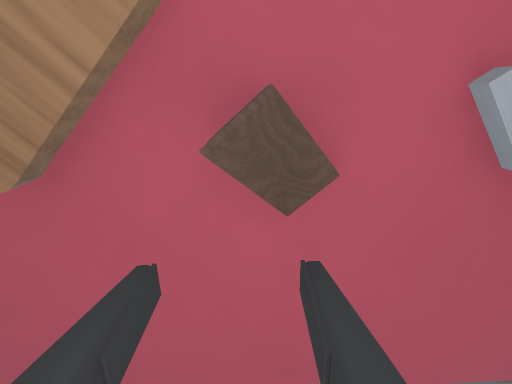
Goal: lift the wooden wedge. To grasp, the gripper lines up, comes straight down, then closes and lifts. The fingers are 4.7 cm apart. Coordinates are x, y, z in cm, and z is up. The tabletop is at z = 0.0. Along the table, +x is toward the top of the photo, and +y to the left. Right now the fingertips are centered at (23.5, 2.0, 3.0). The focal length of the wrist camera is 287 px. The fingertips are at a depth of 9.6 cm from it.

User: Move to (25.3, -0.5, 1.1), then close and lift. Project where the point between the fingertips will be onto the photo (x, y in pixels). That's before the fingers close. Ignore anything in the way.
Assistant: (299, 204)

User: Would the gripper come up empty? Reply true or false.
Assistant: true
